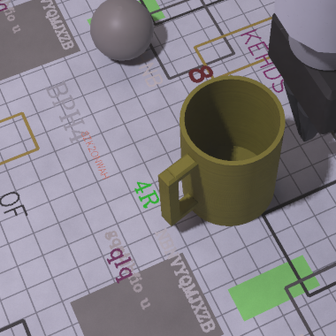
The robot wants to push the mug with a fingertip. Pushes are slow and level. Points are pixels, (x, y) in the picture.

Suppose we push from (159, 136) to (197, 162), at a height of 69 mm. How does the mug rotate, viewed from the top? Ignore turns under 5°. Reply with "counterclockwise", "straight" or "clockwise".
counterclockwise
